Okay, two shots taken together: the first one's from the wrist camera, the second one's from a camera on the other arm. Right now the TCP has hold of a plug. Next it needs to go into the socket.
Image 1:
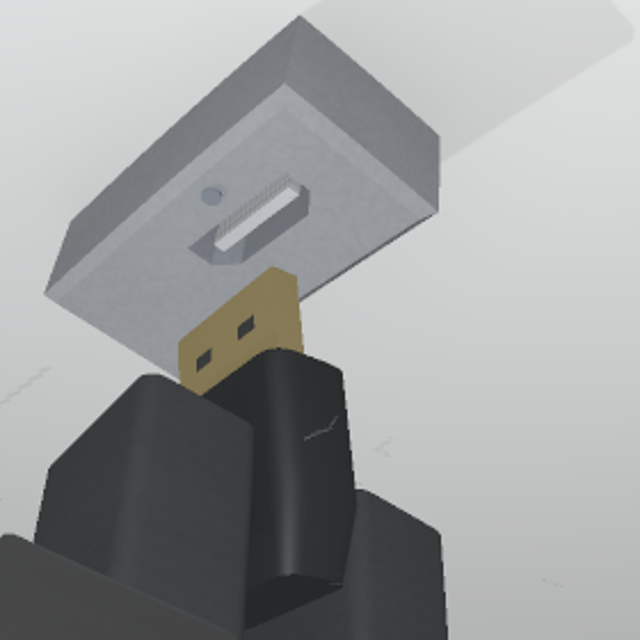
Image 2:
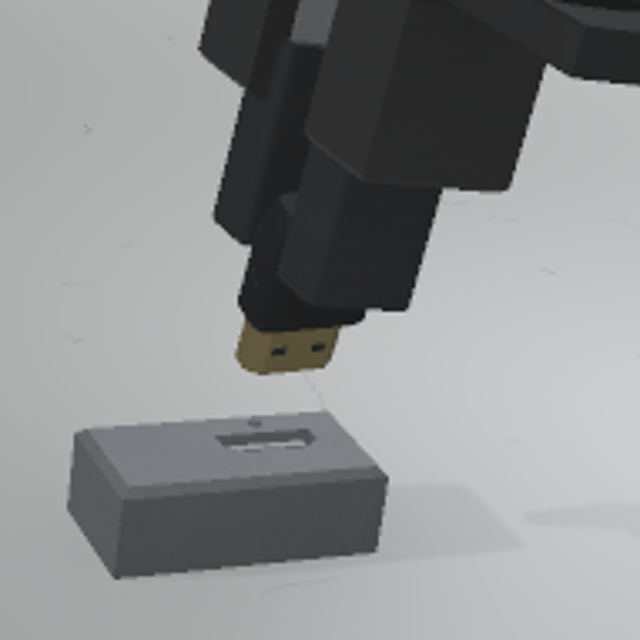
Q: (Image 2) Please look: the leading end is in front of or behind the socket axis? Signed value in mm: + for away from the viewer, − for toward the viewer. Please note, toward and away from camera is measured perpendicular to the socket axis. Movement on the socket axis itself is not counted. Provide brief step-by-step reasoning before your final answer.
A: Image 2: leading end at x=285, y=362, socket at x=268, y=440
Image 1: leading end at x=242, y=310, socket at x=254, y=225
Let g be the gap along the axis, d the offset away from image 2's camera, and s the offset to the right in image 2
s ≈ 0.9 mm
In image 2 it looks 11.0 mm out along the axis: 0.9 g + 0.44 d = 11.0
In image 1 it looks 7.6 mm out along the axis: 0.68 g - 0.63 d - 0.38 s = 7.6
Solving: g = 12.0 mm, d = 0.4 mm
Answer: +0.4
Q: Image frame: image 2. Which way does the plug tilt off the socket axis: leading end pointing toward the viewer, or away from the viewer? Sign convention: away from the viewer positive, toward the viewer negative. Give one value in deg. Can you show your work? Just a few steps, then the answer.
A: If it were straight, the plug would be seen about 66° from end-on
It's seen about 53° from end-on
Its tail end leans 66 - 53 = 13° toward the viewer, so its leading end points away from the viewer
Answer: +13
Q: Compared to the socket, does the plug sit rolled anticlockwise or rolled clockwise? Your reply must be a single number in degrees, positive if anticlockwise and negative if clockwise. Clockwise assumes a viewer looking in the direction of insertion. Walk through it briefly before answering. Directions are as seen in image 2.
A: Across its leading end, its midline runs from x=240, y=367 to x=329, y=358
Matched to the socket, that would run from x=239, y=365 to x=331, y=360
So it's rolled about 3° anticlockwise
Answer: +3
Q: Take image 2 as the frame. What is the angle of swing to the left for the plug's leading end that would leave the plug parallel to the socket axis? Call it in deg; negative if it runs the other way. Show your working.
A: Leading end at x=285, y=362
10 mm back along its center line: x=301, y=306
If it were straight, that would be at x=294, y=297
The difference has a component of 8.2 px to the right
At about 7.28 px/mm, that's 8.2 / 7.28 = 1.1 mm
Its tail end leans asin(1.1 / 10) = 6° that way, so its leading end points to the left
Answer: -6
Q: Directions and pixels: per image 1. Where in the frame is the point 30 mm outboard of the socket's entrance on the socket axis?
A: x=203, y=479
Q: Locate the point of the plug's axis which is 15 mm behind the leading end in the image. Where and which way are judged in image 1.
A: x=252, y=462
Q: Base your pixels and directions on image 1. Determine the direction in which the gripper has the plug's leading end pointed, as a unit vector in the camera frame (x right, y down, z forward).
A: [-0.08, -0.93, 0.37]
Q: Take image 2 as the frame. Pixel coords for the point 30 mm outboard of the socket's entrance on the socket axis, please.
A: x=296, y=244
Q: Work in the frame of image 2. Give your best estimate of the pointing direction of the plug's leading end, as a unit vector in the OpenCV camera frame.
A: [-0.22, 0.78, 0.59]
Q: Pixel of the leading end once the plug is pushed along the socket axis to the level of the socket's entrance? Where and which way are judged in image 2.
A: x=274, y=440
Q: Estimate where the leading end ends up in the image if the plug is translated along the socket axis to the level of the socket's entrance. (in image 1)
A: x=260, y=221
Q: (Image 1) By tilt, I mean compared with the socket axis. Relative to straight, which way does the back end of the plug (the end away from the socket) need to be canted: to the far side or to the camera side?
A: Camera side
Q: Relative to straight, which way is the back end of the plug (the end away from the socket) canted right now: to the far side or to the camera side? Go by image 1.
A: Far side
